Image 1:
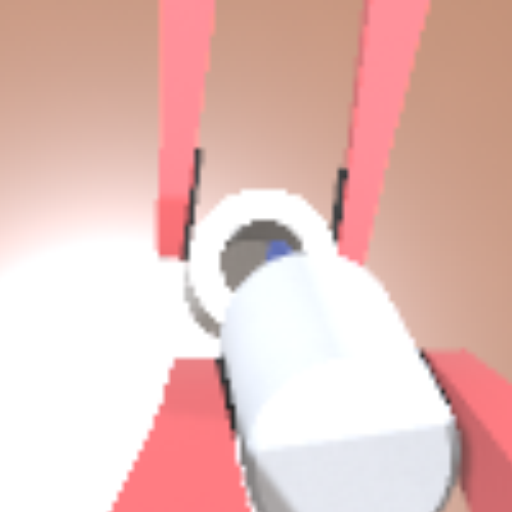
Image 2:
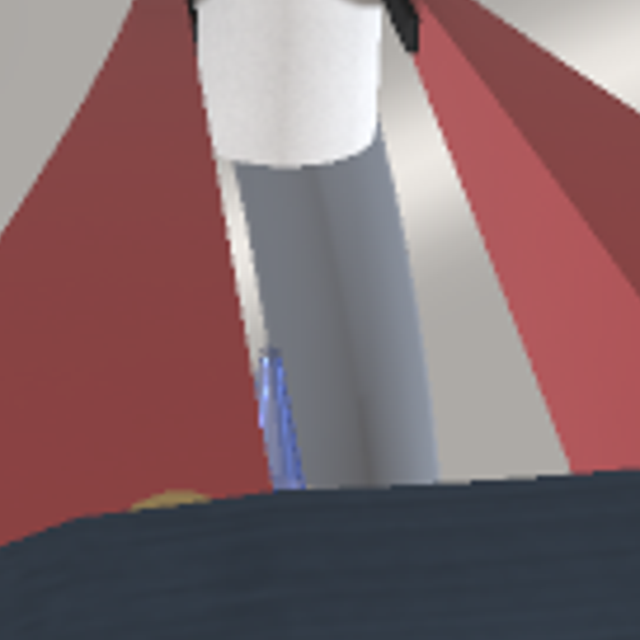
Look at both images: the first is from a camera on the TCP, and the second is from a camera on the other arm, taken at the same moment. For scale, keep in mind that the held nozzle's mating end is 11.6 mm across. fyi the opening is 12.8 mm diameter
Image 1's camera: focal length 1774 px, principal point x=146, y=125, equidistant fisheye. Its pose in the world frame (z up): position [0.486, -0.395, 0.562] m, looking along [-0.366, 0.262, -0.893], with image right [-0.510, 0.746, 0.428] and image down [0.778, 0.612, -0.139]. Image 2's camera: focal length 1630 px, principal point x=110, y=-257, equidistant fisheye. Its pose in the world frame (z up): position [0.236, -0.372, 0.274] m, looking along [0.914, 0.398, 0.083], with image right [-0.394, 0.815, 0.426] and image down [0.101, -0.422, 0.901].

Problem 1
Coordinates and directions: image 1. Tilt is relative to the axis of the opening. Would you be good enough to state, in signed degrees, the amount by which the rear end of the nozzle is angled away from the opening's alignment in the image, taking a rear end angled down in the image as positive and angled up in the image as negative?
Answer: +19°
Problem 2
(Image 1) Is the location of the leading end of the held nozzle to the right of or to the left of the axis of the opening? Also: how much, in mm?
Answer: 0 mm
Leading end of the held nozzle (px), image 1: x=277, y=248
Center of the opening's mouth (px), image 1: x=263, y=262
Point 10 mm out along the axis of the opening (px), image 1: x=268, y=258
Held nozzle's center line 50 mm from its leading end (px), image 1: x=320, y=371
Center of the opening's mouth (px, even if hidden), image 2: x=281, y=128
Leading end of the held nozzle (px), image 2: x=270, y=352
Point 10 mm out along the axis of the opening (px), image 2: x=278, y=206
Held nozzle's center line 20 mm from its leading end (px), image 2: x=270, y=450
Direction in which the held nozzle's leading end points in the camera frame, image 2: [-0.06, -0.88, -0.47]
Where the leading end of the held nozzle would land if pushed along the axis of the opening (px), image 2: x=279, y=127
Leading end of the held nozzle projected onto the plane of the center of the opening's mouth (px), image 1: x=262, y=263
